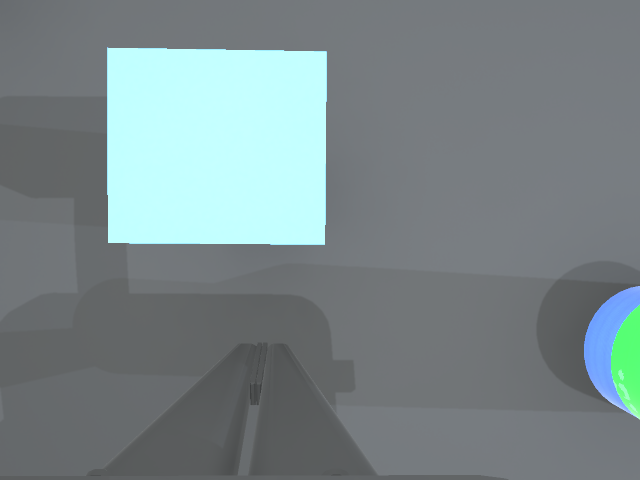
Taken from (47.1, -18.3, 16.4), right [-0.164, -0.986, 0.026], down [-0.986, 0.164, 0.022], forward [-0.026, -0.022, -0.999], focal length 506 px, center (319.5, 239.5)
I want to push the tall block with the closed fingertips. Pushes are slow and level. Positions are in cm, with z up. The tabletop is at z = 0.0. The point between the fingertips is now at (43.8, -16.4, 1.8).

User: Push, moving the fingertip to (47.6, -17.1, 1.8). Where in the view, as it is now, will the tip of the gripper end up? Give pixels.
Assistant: (264, 215)

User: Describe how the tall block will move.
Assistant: It slides along with almost no turn.

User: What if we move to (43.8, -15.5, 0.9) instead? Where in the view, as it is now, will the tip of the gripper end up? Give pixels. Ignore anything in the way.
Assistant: (236, 349)

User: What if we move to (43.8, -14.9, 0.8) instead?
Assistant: (216, 352)
